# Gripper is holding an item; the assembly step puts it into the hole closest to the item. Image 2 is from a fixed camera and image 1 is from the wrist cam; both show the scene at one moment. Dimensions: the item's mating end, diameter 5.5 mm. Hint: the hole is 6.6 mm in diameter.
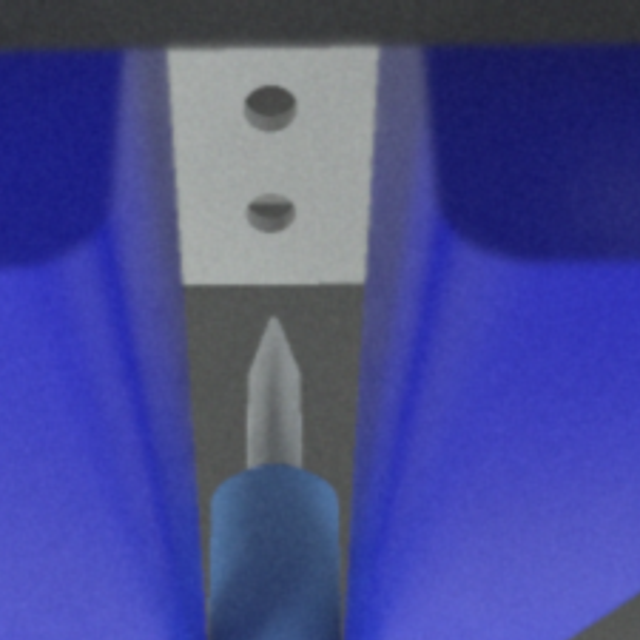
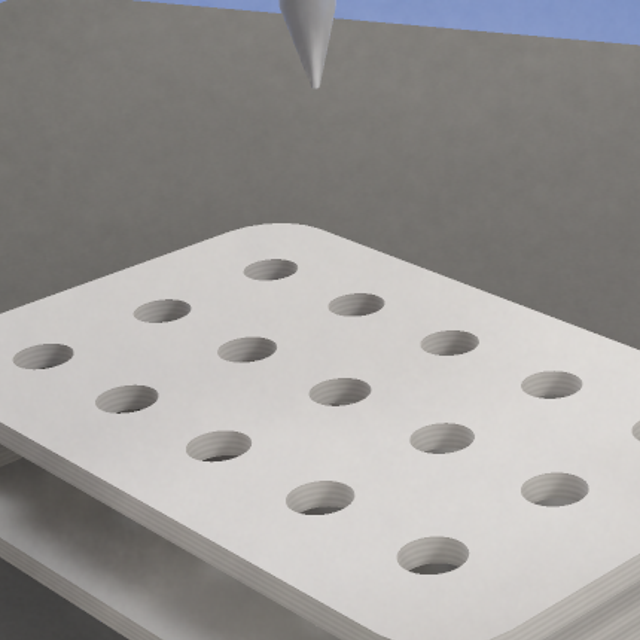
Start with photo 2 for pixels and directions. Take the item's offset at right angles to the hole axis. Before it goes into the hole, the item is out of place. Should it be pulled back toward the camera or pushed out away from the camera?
Pulled back
